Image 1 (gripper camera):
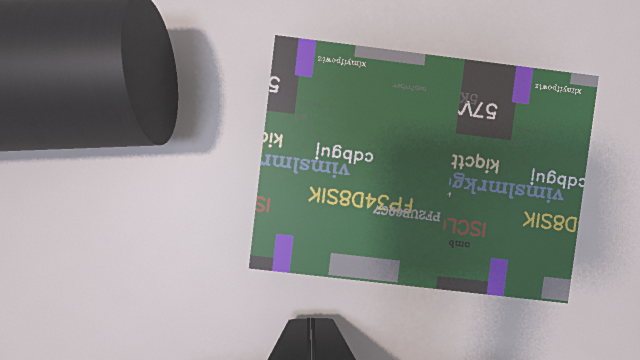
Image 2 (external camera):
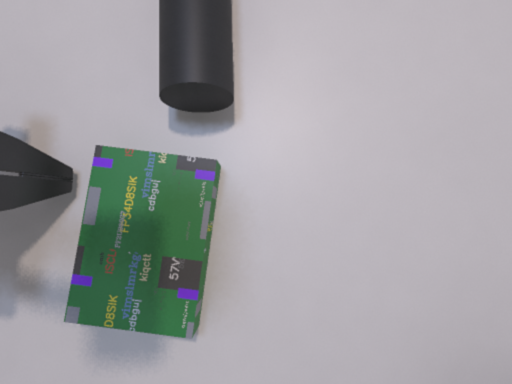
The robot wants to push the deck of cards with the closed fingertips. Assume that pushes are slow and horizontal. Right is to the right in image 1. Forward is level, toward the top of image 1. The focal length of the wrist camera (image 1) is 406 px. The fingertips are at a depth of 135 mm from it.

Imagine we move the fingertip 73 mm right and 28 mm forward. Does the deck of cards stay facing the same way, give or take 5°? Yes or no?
No

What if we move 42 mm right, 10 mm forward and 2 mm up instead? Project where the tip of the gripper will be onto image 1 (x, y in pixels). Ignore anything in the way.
(439, 293)
